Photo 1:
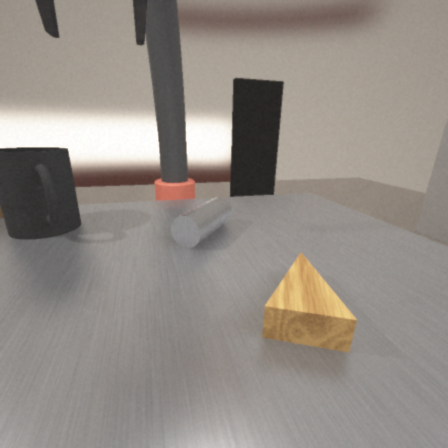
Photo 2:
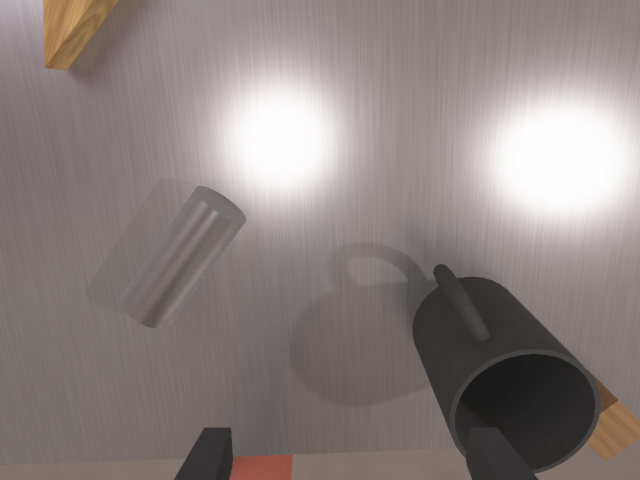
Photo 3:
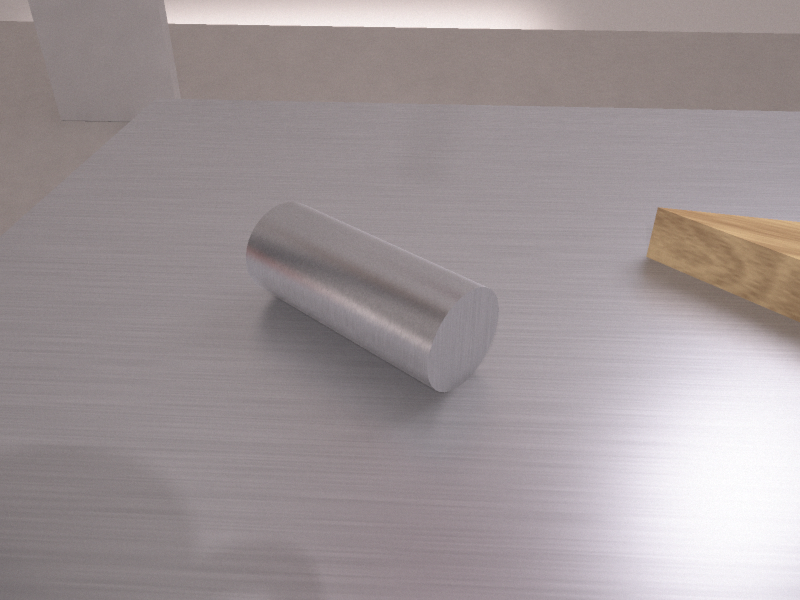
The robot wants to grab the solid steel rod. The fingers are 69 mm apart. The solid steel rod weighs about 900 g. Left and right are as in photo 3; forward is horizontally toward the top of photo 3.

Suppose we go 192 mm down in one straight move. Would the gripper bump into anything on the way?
No.
